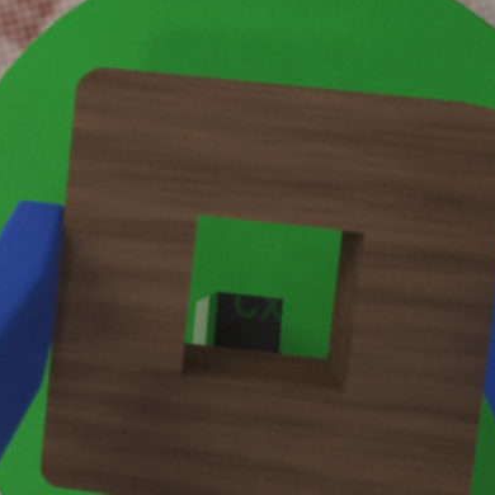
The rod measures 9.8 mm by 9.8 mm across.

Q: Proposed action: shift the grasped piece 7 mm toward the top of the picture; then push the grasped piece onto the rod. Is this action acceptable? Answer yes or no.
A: No. That move goes the wrong way. Tilt the grasped piece's back end 3° to the right and 17° toward the top of the picture, pivoting on its leading end. Move the grasped piece 7 mm toward the bottom of the picture. Then slide it straight on.

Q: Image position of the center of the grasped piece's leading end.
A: [260, 278]

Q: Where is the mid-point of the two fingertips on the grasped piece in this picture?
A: [267, 283]

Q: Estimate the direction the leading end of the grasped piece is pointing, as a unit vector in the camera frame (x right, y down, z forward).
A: [0.07, -0.08, 0.99]

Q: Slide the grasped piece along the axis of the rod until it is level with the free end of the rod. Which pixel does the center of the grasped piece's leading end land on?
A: [250, 282]

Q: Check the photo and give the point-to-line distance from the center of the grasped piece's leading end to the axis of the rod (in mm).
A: 7 mm
